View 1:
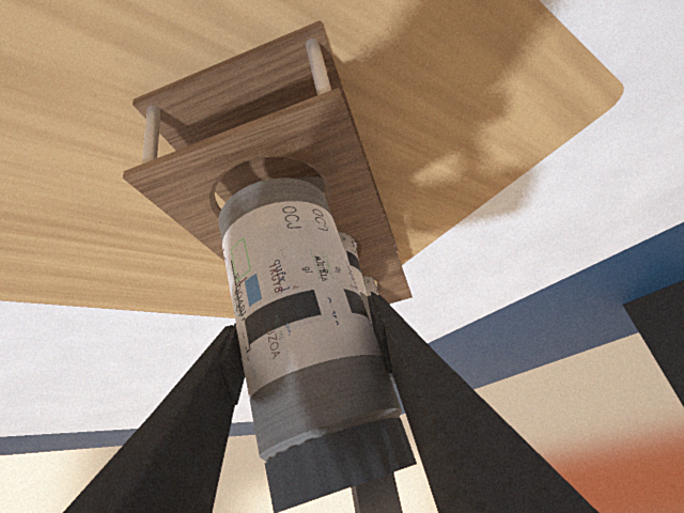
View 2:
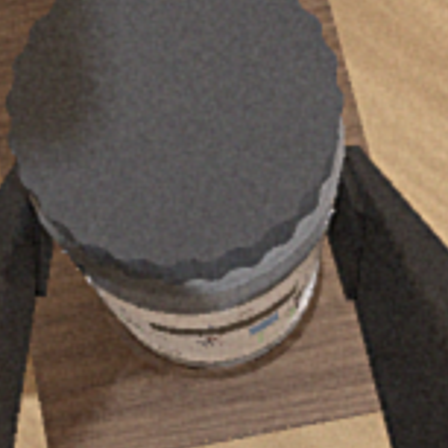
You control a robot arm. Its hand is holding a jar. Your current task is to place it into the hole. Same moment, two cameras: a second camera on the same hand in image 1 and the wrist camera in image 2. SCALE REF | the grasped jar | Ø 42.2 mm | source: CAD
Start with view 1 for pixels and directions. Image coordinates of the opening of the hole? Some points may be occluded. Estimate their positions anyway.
(272, 200)
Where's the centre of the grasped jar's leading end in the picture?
(273, 213)
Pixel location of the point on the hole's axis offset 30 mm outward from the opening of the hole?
(280, 263)
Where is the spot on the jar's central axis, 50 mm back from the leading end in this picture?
(304, 330)
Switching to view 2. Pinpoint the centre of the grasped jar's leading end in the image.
(210, 265)
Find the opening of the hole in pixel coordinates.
(208, 265)
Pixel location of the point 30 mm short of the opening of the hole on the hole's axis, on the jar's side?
(218, 233)
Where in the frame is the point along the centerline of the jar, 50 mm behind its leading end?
(195, 202)
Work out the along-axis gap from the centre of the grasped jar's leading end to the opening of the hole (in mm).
7.7 mm
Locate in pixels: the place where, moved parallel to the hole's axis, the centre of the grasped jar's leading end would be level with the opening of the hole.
(207, 272)
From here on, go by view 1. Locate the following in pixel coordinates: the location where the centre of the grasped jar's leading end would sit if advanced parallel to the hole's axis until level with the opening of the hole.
(271, 197)
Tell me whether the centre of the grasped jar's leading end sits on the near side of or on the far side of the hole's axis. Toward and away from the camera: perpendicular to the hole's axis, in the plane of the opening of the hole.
near side
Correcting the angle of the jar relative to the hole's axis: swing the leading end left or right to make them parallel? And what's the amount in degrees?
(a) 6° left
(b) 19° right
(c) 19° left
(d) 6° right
d
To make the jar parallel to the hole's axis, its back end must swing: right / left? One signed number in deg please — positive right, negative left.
-6
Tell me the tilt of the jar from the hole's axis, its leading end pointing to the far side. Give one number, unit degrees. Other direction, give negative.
+1
